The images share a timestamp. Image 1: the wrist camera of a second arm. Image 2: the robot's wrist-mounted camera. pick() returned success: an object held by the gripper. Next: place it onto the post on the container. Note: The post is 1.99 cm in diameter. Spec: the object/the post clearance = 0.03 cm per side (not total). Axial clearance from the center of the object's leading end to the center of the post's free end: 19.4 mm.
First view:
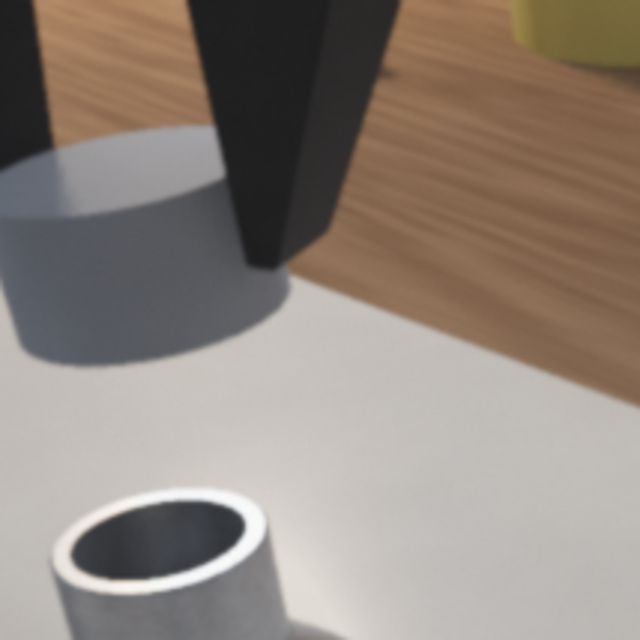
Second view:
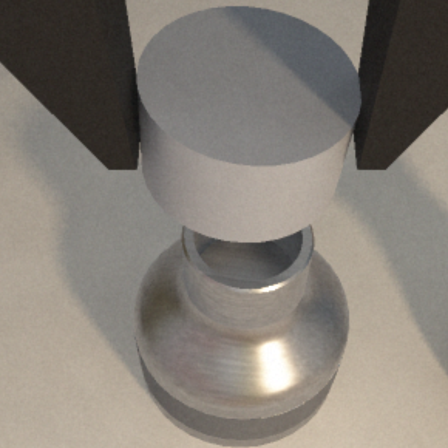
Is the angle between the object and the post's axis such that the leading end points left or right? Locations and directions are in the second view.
left

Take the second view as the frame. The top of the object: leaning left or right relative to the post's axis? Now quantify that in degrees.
right, 2.8°

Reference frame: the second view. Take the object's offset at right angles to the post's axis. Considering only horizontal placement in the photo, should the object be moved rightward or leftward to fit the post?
It should be moved rightward.

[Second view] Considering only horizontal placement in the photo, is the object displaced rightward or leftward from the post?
It's displaced leftward.

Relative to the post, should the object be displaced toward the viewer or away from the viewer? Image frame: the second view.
Away from the viewer

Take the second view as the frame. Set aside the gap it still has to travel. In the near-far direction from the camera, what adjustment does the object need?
Move it farther from the camera.
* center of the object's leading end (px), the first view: x=156, y=314
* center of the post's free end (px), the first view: x=159, y=538
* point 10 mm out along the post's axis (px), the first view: x=133, y=436
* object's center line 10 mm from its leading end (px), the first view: x=124, y=197
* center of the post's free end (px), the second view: x=248, y=235
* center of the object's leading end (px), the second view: x=240, y=164
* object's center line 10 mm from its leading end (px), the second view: x=248, y=98
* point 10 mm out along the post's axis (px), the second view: x=251, y=189
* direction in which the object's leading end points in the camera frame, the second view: [-0.10, 0.45, 0.89]
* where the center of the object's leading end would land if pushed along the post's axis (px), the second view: x=235, y=260
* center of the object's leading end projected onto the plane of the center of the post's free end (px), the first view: x=203, y=517

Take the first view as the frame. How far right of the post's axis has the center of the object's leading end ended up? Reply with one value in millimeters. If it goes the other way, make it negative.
4
